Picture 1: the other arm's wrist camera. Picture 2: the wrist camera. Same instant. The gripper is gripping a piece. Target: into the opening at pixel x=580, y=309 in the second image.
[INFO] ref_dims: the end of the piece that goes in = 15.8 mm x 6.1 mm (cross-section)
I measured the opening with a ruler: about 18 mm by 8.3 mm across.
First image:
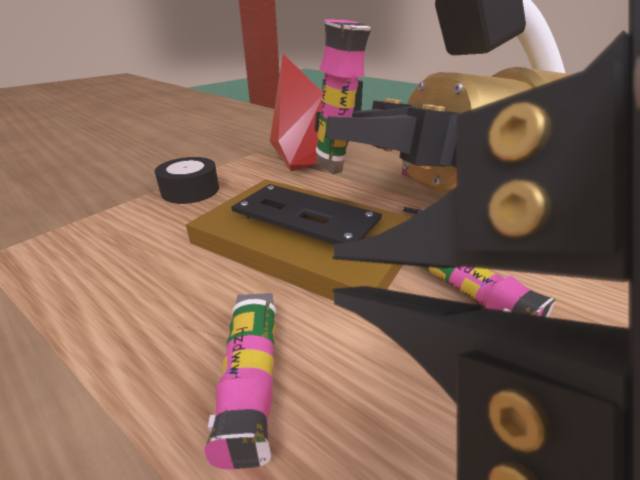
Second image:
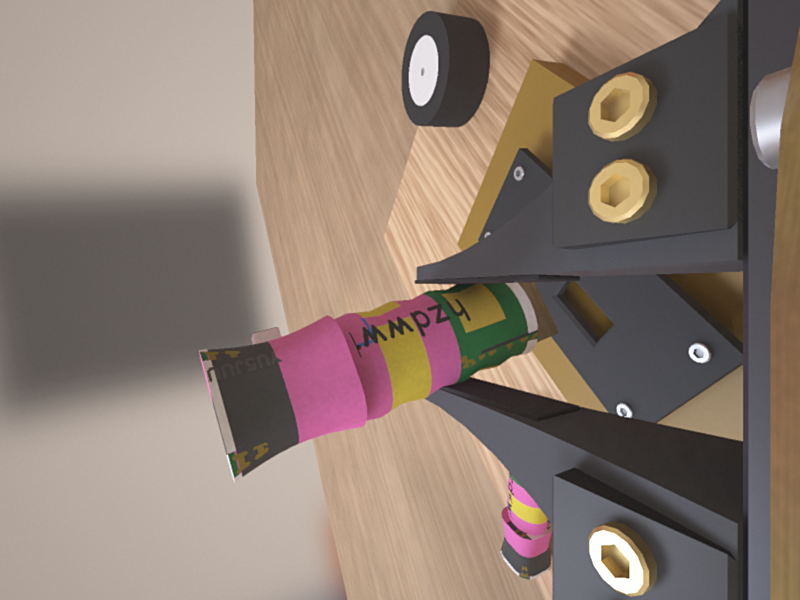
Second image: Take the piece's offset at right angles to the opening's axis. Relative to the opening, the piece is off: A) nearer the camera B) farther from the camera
A
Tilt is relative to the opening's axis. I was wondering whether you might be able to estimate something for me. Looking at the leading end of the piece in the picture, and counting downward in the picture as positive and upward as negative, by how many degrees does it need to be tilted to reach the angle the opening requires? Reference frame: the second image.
+6°
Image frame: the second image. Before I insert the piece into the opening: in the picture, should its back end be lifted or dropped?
Lifted
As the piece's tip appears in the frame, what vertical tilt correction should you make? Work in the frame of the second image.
Tip tilted down
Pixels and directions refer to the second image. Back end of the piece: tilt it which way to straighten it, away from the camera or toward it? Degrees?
Away from the camera, 4°
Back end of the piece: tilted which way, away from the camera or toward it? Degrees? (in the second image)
Toward the camera, 4°
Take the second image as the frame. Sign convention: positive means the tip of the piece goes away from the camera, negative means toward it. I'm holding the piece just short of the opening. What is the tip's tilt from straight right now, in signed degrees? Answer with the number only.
4
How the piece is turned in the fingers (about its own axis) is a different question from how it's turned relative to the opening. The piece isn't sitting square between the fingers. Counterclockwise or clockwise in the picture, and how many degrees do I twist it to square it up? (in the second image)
Clockwise, 21°
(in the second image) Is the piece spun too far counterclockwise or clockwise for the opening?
Clockwise
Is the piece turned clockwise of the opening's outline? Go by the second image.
Yes.
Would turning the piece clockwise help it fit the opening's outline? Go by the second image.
No.
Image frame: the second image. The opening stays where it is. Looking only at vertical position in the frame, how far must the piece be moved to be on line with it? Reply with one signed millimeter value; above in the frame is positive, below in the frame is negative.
-3.6 mm
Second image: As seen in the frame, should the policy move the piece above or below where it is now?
Below
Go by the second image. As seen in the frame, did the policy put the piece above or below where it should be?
Above
